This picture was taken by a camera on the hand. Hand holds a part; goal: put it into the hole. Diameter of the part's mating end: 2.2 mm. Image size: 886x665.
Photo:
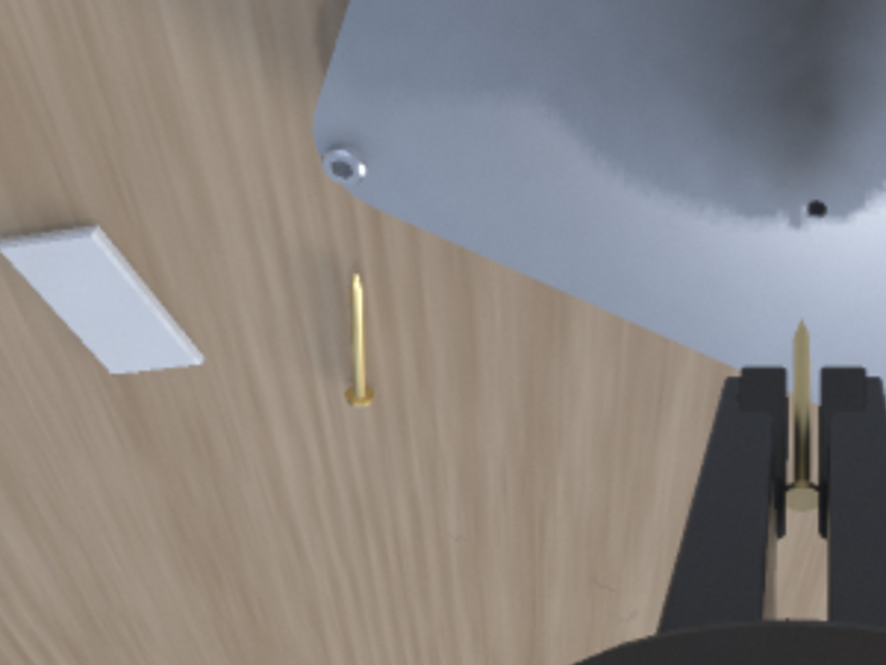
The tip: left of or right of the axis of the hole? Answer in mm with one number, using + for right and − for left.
-1.4
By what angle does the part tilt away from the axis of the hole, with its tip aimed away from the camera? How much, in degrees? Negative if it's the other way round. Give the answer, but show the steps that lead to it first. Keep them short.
If it were straight, the part would be seen about 42° from end-on
It's seen about 45° from end-on
Its back end leans 45 - 42 = 3° away from the camera, so its tip points toward the camera
Answer: -3
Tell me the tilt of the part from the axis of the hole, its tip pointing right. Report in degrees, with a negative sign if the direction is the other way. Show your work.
Tip at (801, 320)
30 mm back along its center line: (802, 495)
If it were straight, that would be at (794, 487)
The difference has a component of 8.1 px right
At about 8.34 px/mm, that's 8.1 / 8.34 = 1.0 mm
Its back end leans asin(1.0 / 30) = 2° that way, so its tip points left
Answer: -2
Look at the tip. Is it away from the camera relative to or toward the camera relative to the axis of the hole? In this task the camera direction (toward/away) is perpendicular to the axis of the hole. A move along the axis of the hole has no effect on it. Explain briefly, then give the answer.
Tip at (801, 320), hole at (816, 210)
Gap along the axis ≈ 13.3 mm
Pushed straight in, it lands at (804, 260)
Its miss has a component of 50.7 px away from the camera
Scale that way ≈ 5.59 px/mm
Offset = 50.7 / 5.59 = 9.1 mm
Answer: Away
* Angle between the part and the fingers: 4°
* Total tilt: 4°
